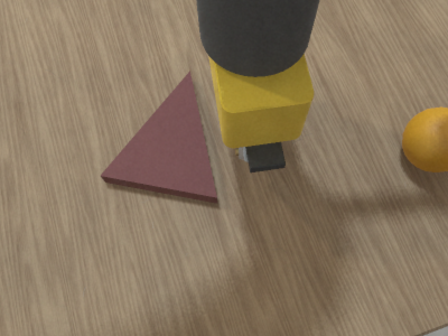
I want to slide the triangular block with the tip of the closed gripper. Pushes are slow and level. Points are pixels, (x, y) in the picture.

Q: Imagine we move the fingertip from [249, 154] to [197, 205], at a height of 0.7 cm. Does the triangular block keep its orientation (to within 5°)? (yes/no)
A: no
